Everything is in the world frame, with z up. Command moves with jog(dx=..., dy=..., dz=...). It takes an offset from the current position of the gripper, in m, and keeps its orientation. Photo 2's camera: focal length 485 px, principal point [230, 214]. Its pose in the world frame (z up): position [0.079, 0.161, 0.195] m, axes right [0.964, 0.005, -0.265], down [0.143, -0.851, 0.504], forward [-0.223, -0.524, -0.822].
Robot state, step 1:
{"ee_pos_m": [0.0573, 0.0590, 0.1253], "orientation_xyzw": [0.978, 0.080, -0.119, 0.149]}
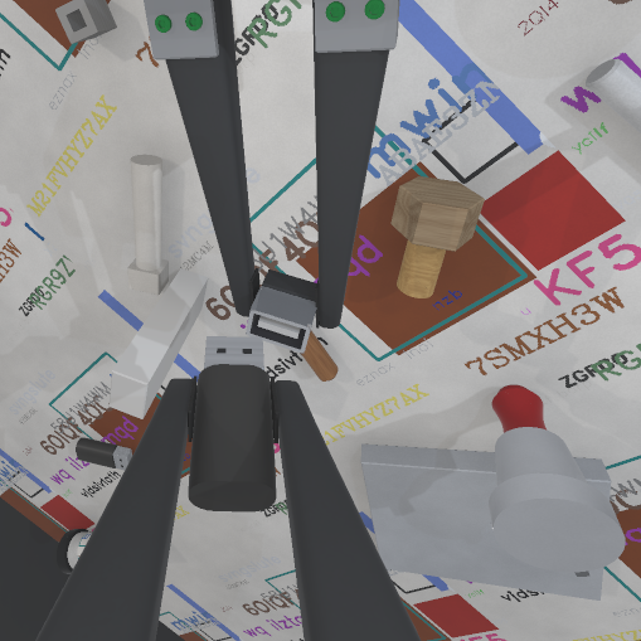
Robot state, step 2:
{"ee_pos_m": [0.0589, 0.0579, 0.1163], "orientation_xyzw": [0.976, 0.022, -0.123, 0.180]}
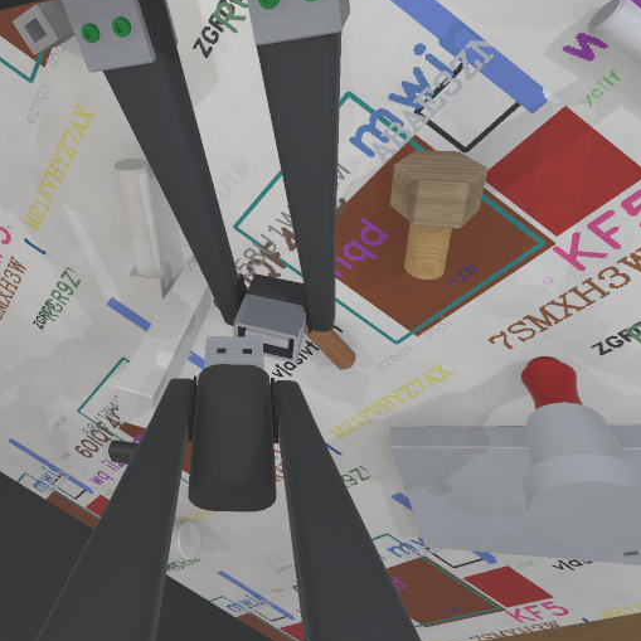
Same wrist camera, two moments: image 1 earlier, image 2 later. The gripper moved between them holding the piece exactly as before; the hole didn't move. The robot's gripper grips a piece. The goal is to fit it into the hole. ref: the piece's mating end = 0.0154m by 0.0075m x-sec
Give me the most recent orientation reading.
[0.976, 0.022, -0.123, 0.180]
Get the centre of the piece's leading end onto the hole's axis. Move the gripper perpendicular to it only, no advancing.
jog(dx=0.0081, dy=0.0012, dz=0.0003)
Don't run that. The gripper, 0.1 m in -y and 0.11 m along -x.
jog(dx=-0.1100, dy=-0.1000, dz=0.0000)
